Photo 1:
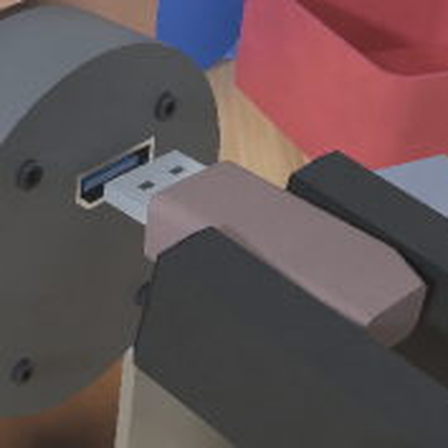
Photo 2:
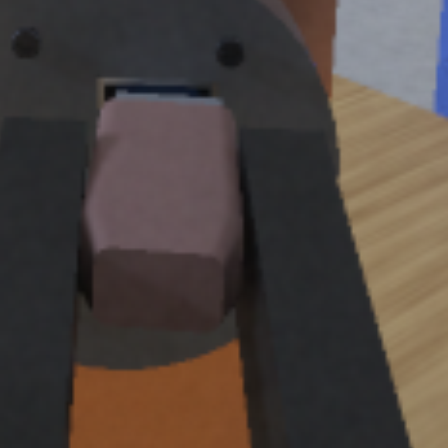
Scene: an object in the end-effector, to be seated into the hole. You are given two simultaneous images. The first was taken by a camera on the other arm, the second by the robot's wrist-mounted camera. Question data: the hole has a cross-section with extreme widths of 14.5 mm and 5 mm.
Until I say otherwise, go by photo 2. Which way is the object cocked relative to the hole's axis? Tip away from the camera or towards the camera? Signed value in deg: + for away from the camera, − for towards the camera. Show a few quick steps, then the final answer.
If it were straight, the object would be seen about 23° from end-on
It's seen about 23° from end-on
Its rear end leans 23 - 23 = 0°
=> 0
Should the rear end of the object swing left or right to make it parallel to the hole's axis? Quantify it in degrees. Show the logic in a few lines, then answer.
Tip at [168, 110]
30 mm back along its center line: [161, 225]
If it were straight, that would be at [177, 226]
The difference has a component of 15.6 px left
At about 9.37 px/mm, that's 15.6 / 9.37 = 1.7 mm
Its rear end leans asin(1.7 / 30) = 3° that way, so its tip points right
=> right, 3°
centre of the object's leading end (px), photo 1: [138, 179]
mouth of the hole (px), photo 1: [115, 175]
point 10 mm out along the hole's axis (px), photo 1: [169, 204]
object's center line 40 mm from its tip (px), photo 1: [375, 317]
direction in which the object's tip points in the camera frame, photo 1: [-0.65, -0.47, 0.59]
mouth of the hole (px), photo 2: [157, 103]
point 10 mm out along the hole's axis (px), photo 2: [159, 135]
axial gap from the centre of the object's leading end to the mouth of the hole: 3.1 mm
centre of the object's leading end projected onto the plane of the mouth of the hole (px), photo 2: [167, 101]
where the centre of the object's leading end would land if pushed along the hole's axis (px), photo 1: [121, 170]
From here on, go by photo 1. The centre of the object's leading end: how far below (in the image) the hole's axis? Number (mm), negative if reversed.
-1.1
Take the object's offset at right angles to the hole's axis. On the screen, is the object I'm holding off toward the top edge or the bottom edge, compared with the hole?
top
